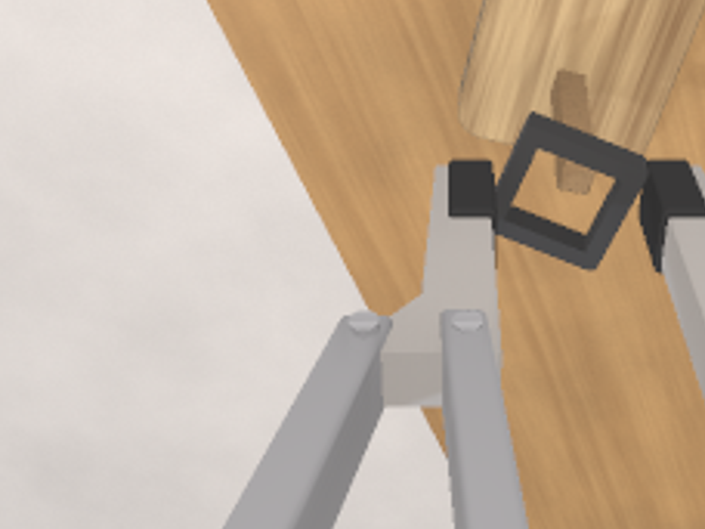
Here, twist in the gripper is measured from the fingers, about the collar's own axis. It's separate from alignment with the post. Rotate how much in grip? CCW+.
+20°

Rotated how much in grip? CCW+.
-20°

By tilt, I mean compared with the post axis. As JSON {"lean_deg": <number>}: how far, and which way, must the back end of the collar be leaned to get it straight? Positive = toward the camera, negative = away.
{"lean_deg": -6}

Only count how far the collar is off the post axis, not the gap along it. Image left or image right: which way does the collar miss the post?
Image left

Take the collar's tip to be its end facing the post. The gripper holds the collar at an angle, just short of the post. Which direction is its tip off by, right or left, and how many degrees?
Right, 4 degrees

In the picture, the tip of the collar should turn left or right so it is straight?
left

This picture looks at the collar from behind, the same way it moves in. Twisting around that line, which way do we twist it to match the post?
Counterclockwise.

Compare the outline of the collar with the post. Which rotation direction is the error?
Clockwise

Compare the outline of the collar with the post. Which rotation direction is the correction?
Counterclockwise
